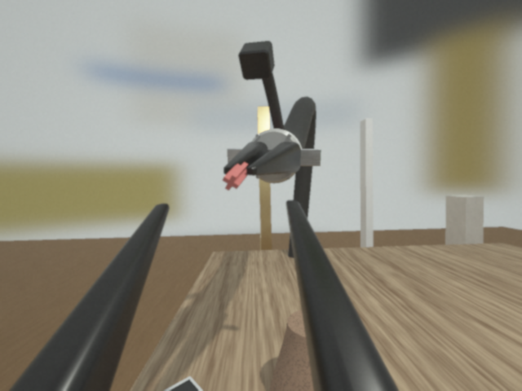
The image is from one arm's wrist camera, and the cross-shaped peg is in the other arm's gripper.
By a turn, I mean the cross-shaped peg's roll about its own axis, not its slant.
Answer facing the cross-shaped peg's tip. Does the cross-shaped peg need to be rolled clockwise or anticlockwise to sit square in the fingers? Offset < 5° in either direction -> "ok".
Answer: anticlockwise
